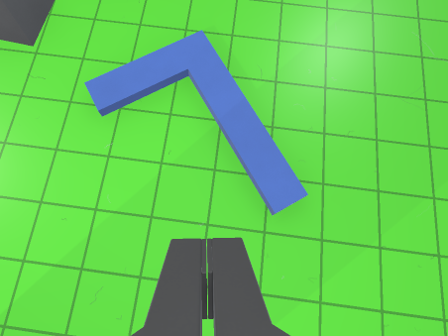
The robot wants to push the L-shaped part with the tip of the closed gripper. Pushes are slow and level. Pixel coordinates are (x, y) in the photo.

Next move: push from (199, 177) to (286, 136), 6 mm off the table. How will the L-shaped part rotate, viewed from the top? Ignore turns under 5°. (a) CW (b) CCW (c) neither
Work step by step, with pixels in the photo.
In the photo, it goes mostly right.
The center of mass is at (202, 103).
The push's line passes below the center of mass.
Pushing right, below the center of mass, turns it counterclockwise.
Answer: b
